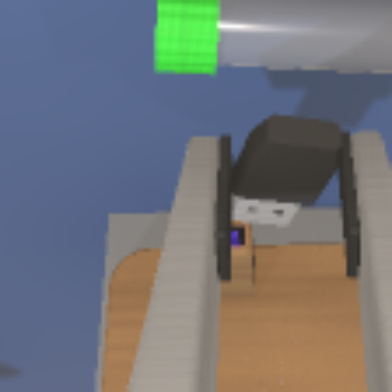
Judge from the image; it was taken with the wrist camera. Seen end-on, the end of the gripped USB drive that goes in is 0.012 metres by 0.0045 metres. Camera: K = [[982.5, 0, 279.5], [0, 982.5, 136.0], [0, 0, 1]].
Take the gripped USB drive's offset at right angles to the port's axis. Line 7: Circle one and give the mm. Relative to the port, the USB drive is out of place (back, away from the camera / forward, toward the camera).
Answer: Forward, toward the camera, 3.4 mm
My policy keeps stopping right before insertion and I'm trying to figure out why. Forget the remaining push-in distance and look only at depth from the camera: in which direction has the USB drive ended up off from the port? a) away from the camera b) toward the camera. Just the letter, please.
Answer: b
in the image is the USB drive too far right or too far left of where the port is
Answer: too far right
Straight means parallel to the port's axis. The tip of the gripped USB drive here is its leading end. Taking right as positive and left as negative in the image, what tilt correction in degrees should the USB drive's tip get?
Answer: 16°
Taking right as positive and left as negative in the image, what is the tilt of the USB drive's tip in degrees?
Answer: -16°
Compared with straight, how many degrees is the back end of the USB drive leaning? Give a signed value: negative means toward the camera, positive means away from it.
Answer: -3°
